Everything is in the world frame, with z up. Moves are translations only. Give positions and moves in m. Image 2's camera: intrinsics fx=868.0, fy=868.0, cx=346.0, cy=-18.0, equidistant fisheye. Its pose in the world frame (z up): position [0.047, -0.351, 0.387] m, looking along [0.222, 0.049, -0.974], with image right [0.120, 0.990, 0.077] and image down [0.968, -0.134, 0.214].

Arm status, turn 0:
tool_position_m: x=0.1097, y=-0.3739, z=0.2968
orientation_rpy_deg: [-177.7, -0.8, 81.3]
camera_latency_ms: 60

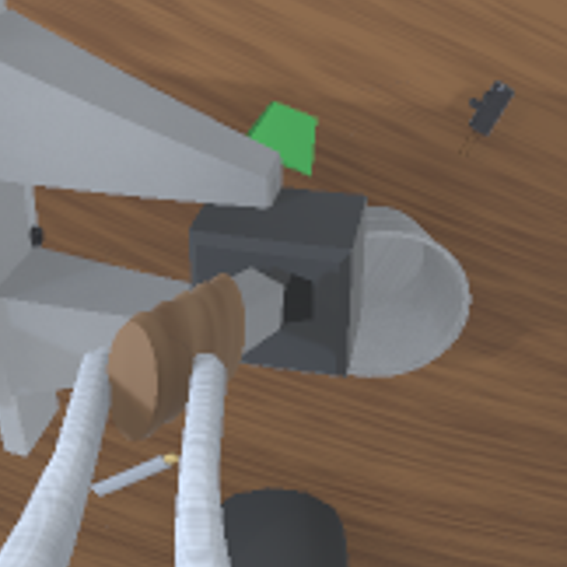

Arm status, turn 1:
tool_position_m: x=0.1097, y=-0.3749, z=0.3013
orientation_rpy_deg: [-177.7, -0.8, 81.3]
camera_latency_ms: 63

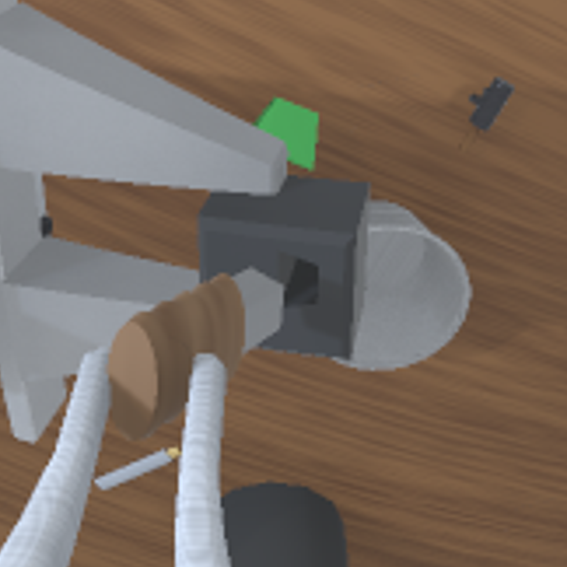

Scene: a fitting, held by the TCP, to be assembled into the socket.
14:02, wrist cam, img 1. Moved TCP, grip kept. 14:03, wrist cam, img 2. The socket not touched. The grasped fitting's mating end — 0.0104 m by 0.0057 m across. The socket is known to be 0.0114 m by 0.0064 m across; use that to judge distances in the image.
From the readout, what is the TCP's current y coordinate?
-0.3749 m
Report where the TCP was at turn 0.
x=0.1097, y=-0.3739, z=0.2968
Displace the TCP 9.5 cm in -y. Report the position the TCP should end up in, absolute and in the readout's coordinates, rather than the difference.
x=0.1097, y=-0.4699, z=0.3013
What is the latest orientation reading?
[-177.7, -0.8, 81.3]
